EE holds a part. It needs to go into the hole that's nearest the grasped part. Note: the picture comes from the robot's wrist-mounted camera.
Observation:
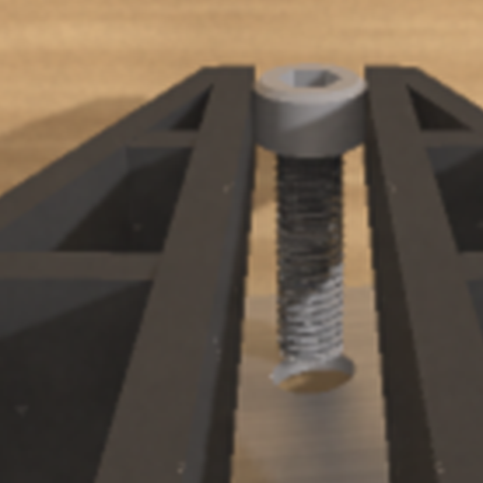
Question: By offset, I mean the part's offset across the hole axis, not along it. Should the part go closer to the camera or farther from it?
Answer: Closer
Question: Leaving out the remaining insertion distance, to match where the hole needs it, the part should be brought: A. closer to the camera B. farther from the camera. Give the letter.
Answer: A
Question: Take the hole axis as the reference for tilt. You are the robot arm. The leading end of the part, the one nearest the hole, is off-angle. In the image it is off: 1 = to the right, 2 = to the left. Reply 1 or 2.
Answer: 2
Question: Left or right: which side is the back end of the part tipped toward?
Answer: Right
